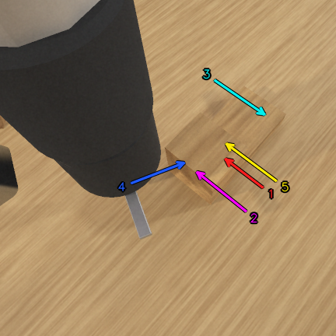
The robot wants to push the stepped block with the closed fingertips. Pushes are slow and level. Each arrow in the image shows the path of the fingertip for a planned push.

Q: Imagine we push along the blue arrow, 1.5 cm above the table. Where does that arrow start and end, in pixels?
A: From [131, 183] to [183, 162]

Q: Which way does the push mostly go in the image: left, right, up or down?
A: right

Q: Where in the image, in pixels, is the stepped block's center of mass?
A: [219, 147]

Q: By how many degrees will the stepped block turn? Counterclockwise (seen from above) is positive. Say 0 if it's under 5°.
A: 0
